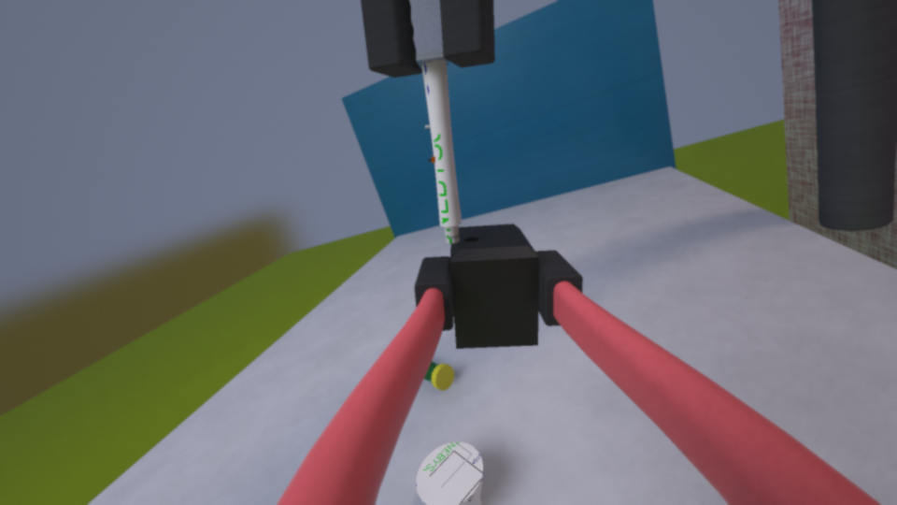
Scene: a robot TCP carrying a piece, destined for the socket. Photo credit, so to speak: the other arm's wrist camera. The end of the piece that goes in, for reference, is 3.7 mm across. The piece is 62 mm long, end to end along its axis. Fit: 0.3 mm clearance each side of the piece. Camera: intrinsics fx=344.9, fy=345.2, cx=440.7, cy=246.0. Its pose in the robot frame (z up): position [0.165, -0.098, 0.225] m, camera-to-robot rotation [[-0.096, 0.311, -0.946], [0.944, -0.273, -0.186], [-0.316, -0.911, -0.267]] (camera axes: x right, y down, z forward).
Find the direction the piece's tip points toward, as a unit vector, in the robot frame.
[-0.02, -0.21, -0.98]
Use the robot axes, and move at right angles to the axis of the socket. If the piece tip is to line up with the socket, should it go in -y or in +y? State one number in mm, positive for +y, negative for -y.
4.9
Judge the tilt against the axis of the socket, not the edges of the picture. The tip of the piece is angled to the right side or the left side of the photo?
It is angled to the right side.
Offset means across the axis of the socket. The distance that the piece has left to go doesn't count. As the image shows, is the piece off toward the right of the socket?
No
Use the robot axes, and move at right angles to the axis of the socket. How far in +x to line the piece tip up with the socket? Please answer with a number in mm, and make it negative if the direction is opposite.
-3.6
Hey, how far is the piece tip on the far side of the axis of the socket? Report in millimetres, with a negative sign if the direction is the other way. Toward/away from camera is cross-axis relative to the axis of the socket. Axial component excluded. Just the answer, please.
-3.3
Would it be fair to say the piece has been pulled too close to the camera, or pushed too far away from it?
pulled
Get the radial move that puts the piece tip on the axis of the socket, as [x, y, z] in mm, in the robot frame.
[-3.6, 4.9, -1.2]
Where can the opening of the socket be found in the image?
(471, 239)
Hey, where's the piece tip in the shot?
(452, 241)
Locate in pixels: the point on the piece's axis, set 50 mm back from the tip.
(430, 32)
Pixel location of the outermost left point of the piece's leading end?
(446, 242)
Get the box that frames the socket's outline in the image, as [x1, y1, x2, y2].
[464, 237, 479, 241]
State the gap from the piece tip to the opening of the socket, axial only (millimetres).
0.8 mm
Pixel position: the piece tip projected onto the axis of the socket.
(471, 236)
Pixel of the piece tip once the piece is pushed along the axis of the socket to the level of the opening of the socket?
(453, 244)
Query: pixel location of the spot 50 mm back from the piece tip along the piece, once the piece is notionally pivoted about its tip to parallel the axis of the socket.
(438, 32)
